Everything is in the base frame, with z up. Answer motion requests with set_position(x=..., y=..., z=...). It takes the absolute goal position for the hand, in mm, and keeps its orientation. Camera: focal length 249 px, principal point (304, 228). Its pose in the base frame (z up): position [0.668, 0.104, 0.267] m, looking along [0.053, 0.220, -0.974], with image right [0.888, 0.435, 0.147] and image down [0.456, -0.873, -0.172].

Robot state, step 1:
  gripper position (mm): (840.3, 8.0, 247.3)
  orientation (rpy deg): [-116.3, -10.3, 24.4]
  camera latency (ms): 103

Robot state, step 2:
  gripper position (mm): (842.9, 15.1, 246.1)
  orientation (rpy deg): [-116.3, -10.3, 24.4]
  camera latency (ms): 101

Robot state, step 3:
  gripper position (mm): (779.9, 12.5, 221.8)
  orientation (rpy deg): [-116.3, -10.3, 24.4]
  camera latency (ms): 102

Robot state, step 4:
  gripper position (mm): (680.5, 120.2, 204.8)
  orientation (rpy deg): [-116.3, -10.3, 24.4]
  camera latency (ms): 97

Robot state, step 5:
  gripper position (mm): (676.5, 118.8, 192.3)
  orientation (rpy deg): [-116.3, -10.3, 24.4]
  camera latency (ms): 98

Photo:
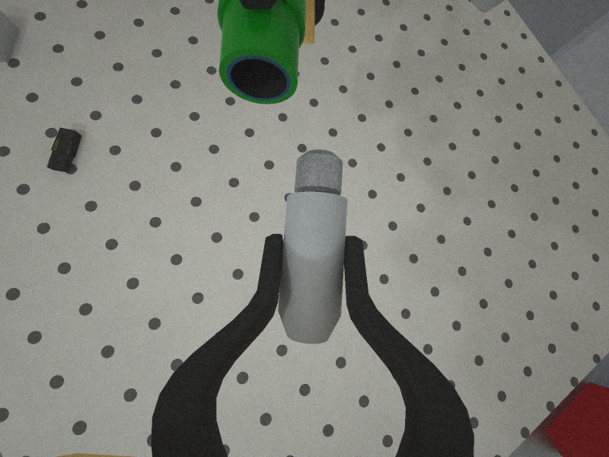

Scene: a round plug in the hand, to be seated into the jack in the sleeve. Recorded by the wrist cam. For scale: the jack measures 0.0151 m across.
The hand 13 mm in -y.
set_position(x=676.5, y=105.8, z=192.3)

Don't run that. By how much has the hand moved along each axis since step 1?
(-163.8, 110.8, -55.0)

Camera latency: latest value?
98 ms

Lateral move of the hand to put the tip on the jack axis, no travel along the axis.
set_position(x=659.0, y=110.1, z=203.0)
